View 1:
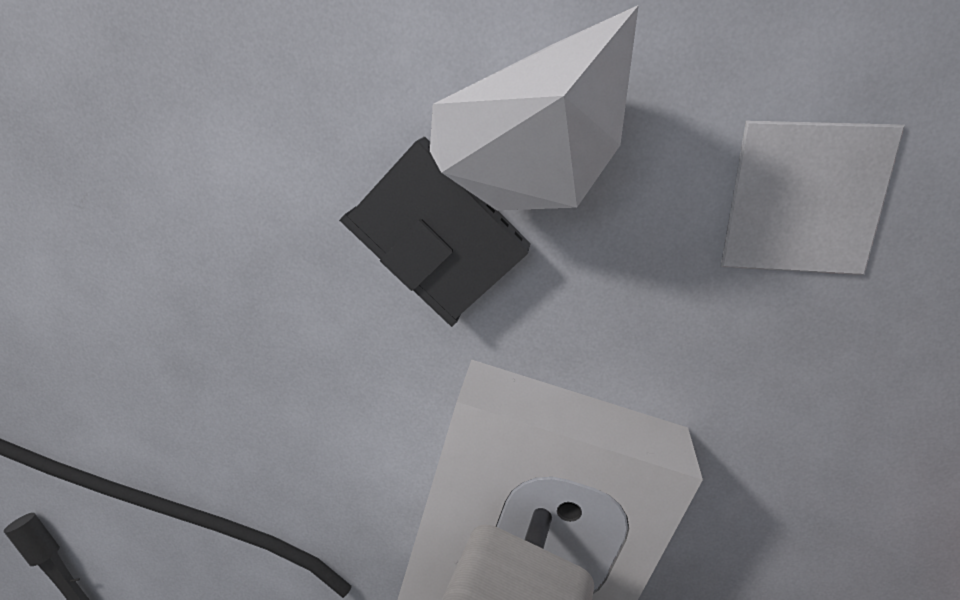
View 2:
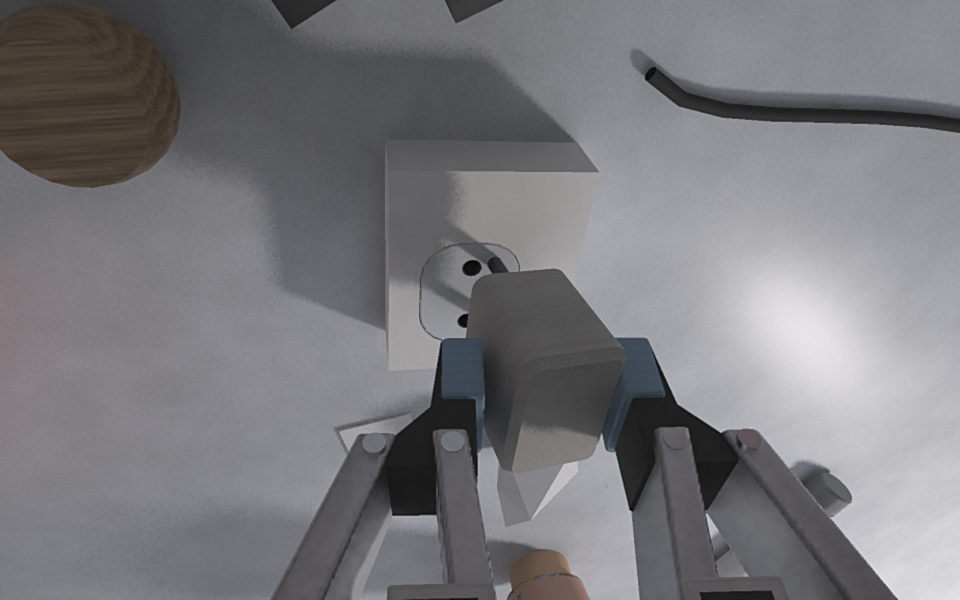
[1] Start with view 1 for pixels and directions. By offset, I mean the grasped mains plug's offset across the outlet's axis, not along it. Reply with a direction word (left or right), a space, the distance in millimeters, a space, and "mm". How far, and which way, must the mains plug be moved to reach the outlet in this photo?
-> right 6.0 mm
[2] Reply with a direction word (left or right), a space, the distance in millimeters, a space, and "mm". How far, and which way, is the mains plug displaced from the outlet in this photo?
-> left 6.0 mm
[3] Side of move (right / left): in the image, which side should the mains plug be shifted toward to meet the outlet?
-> Right
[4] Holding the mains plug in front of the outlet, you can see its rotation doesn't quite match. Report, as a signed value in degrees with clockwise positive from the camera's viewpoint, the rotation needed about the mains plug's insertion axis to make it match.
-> -2 degrees
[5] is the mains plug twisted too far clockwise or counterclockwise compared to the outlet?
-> clockwise
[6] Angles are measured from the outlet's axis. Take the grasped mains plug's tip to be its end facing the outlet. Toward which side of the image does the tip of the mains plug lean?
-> Right
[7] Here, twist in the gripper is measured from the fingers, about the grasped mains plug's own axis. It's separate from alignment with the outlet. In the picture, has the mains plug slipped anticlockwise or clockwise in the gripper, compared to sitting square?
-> clockwise
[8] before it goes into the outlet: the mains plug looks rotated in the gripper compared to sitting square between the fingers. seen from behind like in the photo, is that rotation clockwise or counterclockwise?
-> clockwise
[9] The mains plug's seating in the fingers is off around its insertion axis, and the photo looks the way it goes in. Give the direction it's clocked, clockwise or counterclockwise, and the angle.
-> clockwise, 5°
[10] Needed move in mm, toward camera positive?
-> 0.6 mm
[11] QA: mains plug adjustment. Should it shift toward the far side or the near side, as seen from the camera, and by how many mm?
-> Near side, 0.6 mm
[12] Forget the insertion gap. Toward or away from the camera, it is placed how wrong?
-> Too far away from the camera
